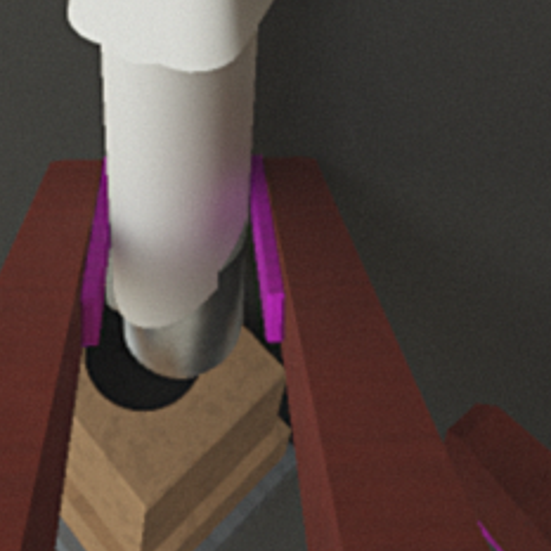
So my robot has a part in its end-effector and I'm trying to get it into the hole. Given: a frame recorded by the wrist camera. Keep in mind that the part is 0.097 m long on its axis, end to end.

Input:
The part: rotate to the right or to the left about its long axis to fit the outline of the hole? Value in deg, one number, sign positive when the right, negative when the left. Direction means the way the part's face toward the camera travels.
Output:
-21

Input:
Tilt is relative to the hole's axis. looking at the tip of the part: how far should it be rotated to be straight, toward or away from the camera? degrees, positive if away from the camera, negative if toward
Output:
+4°

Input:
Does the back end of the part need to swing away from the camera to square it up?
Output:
No

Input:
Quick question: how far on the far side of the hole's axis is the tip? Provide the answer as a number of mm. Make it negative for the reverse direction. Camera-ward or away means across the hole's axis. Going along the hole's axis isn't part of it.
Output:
-5

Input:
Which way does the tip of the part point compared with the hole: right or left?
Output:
Right

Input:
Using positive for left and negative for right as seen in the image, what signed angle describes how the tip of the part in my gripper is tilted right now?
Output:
-5°

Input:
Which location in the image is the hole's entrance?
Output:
[144, 349]

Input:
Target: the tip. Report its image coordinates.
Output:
[182, 323]

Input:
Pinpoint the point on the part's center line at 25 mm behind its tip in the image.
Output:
[183, 198]

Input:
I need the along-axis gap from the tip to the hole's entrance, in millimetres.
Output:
17

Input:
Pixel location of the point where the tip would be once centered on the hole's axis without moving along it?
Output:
[151, 285]

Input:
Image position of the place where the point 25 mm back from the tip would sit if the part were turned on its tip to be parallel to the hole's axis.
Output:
[198, 213]

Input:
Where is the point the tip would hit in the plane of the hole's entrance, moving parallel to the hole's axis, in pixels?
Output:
[174, 387]
